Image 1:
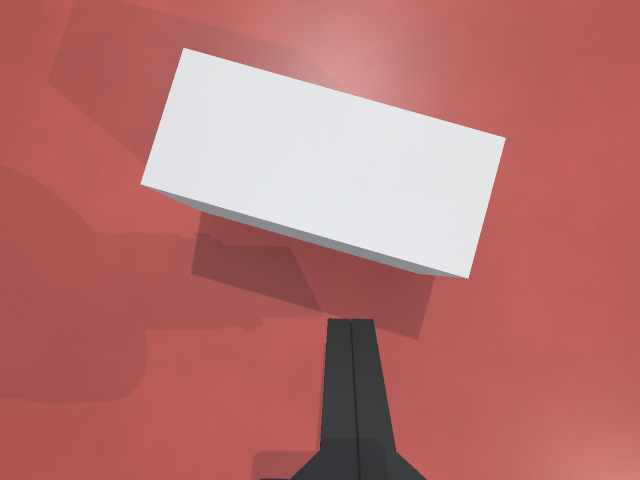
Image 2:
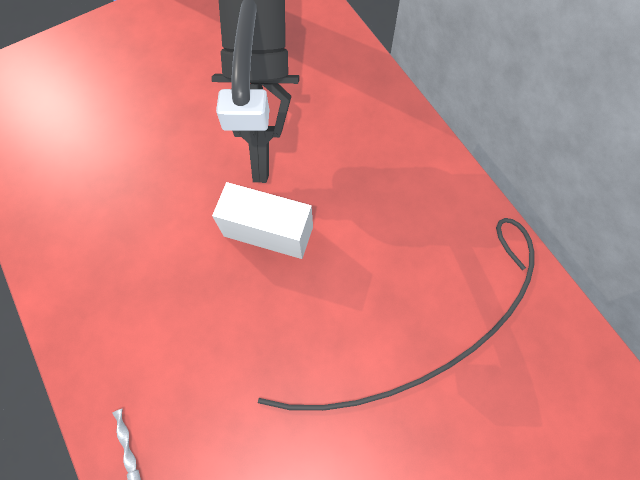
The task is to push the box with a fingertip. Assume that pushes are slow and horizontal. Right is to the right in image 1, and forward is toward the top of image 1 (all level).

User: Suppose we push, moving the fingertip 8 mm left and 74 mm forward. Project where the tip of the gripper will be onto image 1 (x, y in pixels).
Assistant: (326, 131)

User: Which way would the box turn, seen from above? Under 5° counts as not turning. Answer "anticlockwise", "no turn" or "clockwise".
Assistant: anticlockwise

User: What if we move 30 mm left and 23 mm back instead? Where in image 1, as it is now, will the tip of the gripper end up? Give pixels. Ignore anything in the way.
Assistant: (262, 407)

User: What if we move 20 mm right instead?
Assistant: (405, 339)

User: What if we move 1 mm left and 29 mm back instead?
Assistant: (346, 423)
